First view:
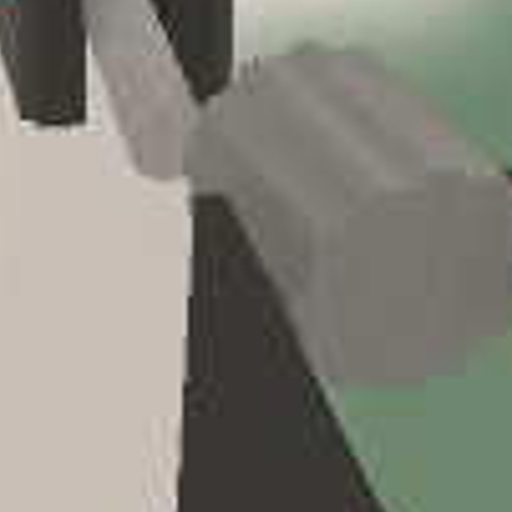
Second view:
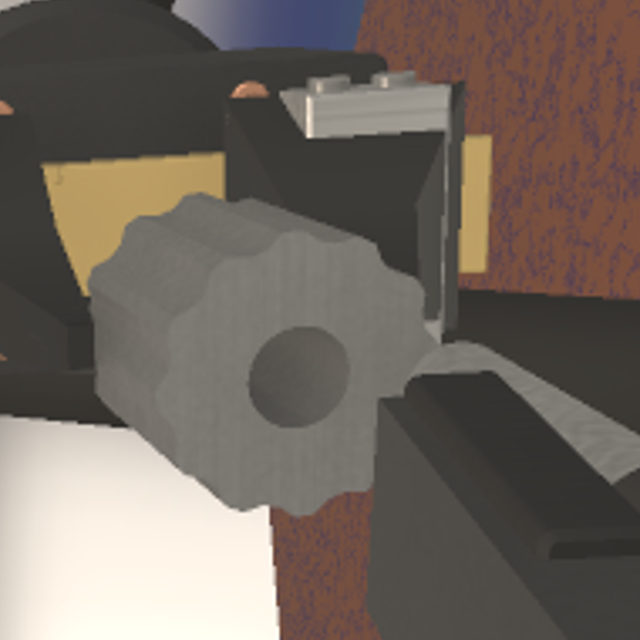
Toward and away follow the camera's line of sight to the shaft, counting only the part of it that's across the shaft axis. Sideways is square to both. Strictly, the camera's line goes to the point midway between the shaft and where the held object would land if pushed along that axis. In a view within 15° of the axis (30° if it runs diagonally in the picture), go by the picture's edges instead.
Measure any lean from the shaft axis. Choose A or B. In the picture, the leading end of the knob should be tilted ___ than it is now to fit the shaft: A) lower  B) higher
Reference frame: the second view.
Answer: B
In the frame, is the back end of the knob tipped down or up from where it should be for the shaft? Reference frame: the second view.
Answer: up
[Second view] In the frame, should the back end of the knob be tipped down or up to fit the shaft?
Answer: down
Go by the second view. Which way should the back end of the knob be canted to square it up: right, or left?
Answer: It should be canted right.
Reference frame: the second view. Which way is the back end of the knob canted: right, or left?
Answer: It's canted left.
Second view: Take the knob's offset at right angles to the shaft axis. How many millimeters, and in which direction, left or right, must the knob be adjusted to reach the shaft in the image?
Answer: 12 mm, right
